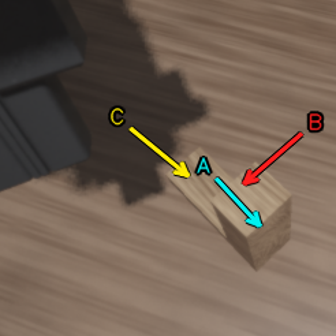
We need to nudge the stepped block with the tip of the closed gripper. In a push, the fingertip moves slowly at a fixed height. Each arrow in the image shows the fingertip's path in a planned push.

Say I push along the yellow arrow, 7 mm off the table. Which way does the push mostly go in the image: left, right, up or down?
right

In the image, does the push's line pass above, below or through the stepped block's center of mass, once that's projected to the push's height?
Through it

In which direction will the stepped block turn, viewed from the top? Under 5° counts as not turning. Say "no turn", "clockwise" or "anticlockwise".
no turn
